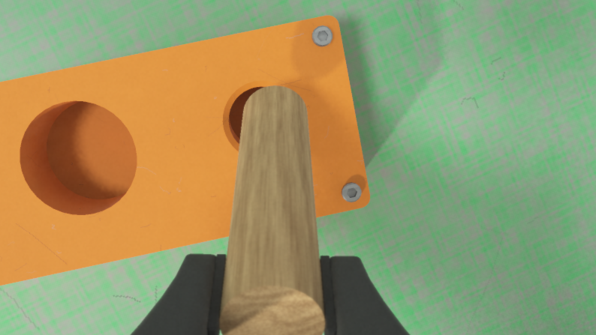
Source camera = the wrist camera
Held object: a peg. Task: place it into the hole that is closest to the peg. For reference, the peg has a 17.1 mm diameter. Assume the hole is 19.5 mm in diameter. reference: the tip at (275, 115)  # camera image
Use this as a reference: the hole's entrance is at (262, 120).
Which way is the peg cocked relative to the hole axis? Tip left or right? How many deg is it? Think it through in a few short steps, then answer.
Tip at (275, 115)
50 mm back along its center line: (273, 229)
If it were straight, that would be at (292, 127)
The difference has a component of 17.3 px left
At about 5.22 px/mm, that's 17.3 / 5.22 = 3.3 mm
Its tail end leans asin(3.3 / 50) = 4° that way, so its tip points right
=> right, 4 degrees
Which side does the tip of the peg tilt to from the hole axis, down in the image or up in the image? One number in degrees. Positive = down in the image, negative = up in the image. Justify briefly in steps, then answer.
Tip at (275, 115)
50 mm back along its center line: (273, 229)
If it were straight, that would be at (292, 127)
The difference has a component of 105.8 px down in the image
At about 5.17 px/mm, that's 105.8 / 5.17 = 20.5 mm
Its tail end leans asin(20.5 / 50) = 24° that way, so its tip points up in the image
=> -24
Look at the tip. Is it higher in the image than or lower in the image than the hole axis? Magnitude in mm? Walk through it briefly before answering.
Tip at (275, 115), hole at (262, 120)
Gap along the axis ≈ 14.3 mm
Pushed straight in, it lands at (272, 112)
Its miss has a component of 7.4 px up in the image
Scale that way ≈ 3.46 px/mm
Offset = 7.4 / 3.46 = 2.1 mm
=> higher, 2.1 mm
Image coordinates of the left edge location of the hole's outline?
(228, 120)
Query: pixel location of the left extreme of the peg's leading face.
(243, 114)
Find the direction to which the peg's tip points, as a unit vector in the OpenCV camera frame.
[0.01, -0.54, 0.84]
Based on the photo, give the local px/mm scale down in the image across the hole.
3.5
